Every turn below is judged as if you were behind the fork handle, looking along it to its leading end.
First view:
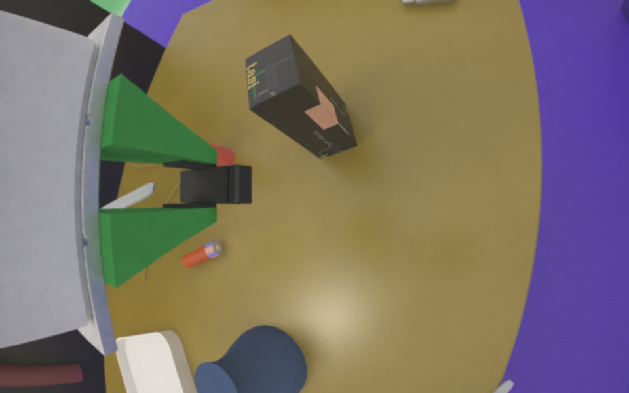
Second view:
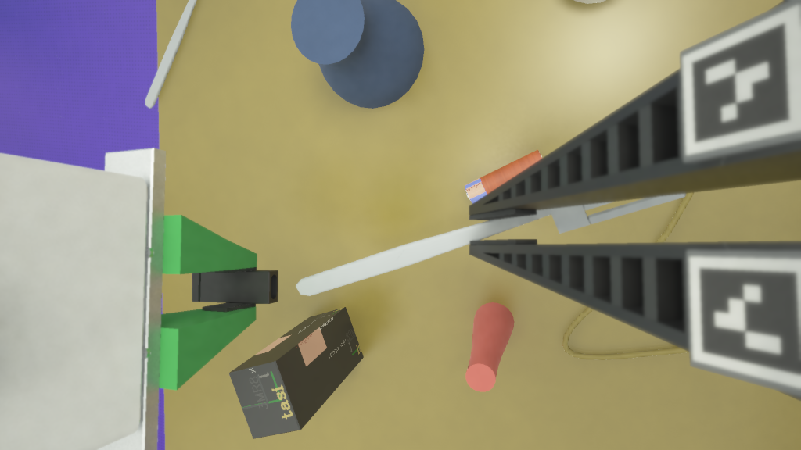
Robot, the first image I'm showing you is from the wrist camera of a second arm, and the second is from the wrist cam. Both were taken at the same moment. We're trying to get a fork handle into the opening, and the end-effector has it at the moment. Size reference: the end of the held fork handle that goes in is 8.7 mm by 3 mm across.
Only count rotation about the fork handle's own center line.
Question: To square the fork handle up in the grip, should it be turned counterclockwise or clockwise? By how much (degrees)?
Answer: Clockwise, 29°
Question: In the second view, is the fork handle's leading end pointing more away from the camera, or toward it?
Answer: Away
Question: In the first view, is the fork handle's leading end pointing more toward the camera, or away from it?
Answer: Toward
